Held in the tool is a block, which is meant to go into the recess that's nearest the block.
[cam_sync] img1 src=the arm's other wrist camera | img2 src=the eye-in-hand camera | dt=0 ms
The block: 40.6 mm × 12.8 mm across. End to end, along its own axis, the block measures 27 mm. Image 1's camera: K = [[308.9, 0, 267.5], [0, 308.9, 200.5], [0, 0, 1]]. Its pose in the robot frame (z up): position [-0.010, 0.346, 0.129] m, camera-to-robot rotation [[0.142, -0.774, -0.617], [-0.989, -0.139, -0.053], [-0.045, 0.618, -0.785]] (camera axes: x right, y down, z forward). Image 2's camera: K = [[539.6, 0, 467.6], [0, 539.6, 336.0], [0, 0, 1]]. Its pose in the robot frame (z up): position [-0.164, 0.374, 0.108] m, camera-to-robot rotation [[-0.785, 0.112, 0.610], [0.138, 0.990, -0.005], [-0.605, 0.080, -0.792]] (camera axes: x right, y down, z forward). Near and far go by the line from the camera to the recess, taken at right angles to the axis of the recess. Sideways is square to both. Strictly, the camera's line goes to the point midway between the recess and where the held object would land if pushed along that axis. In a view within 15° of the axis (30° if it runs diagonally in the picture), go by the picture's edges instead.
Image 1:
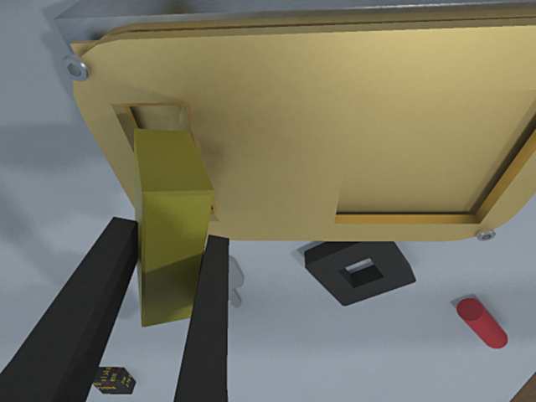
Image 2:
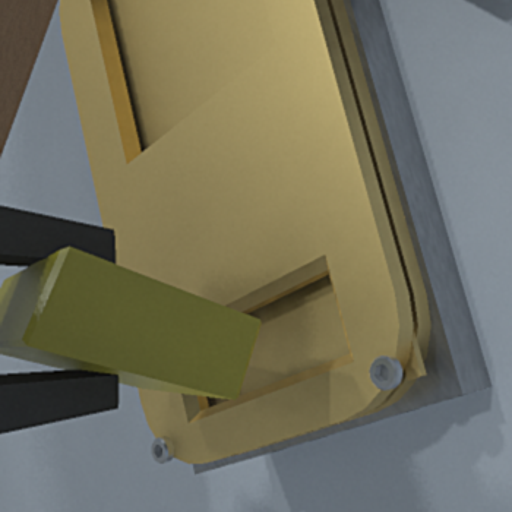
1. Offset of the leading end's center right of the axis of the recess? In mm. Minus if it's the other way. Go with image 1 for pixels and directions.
-1.9
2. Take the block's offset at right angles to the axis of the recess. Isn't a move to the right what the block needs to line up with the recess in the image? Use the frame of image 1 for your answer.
Yes
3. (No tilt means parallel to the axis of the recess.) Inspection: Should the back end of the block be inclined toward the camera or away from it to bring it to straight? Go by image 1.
The back end should be inclined 18° away from the camera.
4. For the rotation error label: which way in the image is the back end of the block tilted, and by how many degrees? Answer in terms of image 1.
Right, 17°
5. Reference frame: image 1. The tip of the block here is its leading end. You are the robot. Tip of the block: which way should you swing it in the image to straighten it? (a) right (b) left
a
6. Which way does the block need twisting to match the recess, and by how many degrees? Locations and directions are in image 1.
Counterclockwise, 18°
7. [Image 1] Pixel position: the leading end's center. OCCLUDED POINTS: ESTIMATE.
(159, 196)
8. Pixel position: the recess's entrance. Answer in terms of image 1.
(175, 173)
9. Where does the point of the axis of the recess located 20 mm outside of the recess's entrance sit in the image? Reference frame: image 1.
(157, 225)
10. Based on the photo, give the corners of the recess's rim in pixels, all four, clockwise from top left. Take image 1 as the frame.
(121, 110), (183, 109), (213, 218), (169, 218)
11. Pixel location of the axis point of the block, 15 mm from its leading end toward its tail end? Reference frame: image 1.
(166, 232)
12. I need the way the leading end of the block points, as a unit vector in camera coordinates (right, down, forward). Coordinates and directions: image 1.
[-0.37, -0.59, 0.72]
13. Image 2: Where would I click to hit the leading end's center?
(197, 359)
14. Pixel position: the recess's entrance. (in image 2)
(250, 346)
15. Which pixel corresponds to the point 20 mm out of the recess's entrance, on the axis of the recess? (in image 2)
(149, 352)
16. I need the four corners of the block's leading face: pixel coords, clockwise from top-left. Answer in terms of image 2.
(167, 332), (261, 325), (238, 396), (147, 386)
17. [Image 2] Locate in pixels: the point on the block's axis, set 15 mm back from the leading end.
(104, 331)
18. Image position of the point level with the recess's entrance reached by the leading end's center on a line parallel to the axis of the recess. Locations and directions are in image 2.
(247, 355)
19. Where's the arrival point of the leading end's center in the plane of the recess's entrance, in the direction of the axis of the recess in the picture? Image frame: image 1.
(169, 170)
